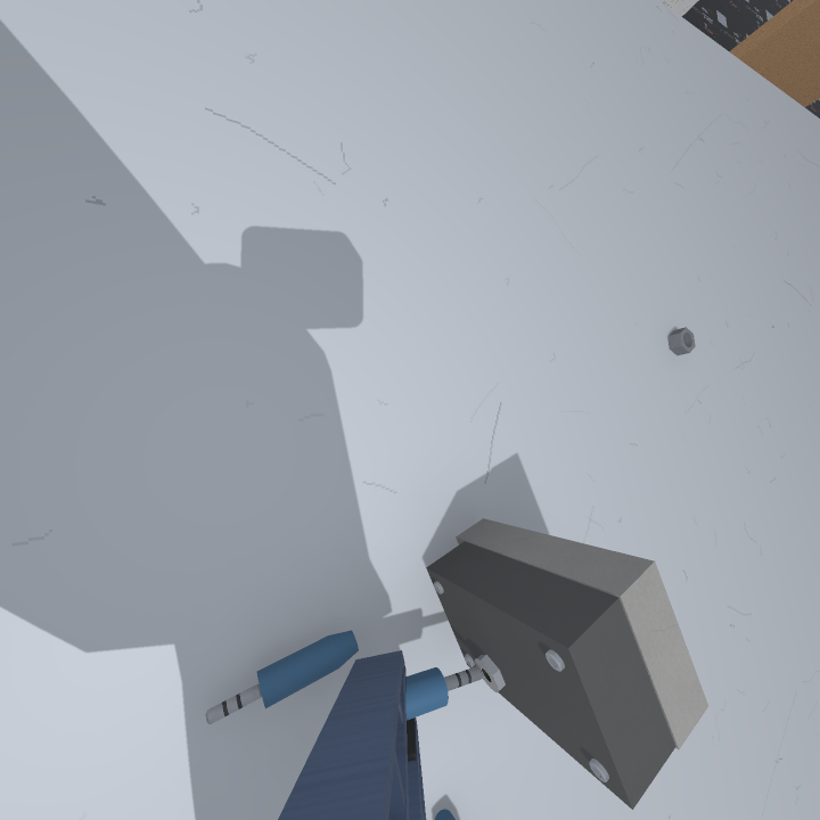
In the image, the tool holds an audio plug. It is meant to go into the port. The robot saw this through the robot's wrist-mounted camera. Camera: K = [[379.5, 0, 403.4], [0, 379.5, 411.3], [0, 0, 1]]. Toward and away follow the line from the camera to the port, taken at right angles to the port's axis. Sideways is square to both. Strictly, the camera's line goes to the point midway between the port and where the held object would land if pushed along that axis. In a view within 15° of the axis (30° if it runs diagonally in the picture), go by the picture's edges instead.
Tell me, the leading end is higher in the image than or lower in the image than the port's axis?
Higher
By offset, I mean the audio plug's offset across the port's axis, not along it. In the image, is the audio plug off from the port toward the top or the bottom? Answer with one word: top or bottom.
top
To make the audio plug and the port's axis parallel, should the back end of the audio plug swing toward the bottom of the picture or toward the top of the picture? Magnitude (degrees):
17° down
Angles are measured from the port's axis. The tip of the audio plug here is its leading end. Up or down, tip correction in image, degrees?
Up 17°
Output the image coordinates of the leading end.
[479, 672]
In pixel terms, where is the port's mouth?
[486, 675]
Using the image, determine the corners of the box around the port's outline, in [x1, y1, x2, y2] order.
[481, 668, 491, 682]
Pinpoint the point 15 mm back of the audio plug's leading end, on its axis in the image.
[437, 687]
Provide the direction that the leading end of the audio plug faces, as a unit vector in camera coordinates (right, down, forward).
[0.91, -0.01, 0.41]
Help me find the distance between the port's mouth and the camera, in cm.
14.2 cm
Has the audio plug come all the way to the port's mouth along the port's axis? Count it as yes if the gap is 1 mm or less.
Yes
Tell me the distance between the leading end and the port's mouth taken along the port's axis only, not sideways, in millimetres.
0.6
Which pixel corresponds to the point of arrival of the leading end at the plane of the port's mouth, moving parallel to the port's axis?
[481, 671]
